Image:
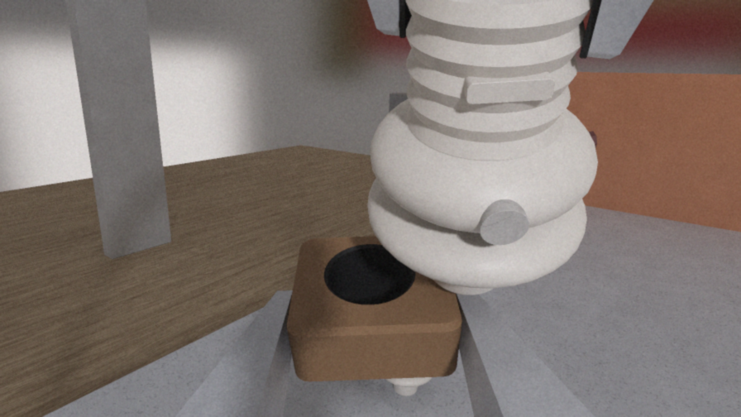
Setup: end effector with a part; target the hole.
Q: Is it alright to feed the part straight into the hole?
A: Not yet. Tilt the part's rear end 9° away from the viewer, pivoting on its tip. Move the part 30.4 mm to the left and 1.9 mm away from the viewer. Then slide it straight in.
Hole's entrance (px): (369, 271)
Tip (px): (465, 264)
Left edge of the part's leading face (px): (426, 263)
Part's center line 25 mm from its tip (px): (472, 203)
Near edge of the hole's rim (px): (364, 302)
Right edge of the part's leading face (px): (504, 265)
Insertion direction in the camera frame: [0.04, 0.84, 0.54]
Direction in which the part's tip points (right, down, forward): [0.06, 0.75, 0.66]
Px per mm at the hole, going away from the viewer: 2.0
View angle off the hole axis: 49°
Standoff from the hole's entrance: 6.5 mm
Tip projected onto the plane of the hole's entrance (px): (463, 280)
